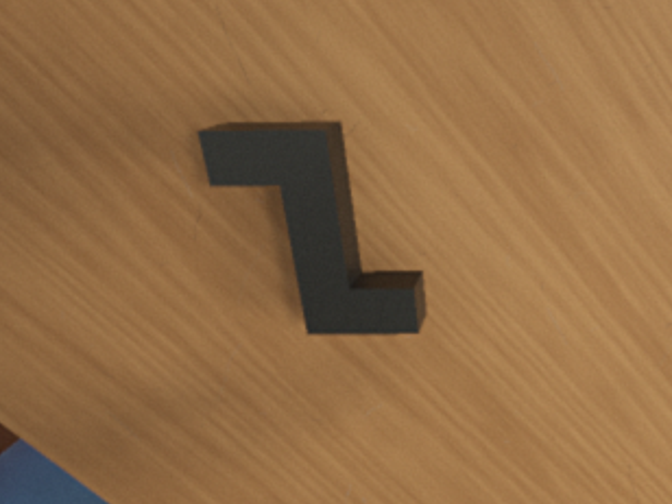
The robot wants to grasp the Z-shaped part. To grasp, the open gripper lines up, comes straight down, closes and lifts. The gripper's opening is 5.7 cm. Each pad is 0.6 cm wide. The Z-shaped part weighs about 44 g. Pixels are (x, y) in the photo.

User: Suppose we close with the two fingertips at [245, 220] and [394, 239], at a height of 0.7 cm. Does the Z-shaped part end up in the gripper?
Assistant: Yes.
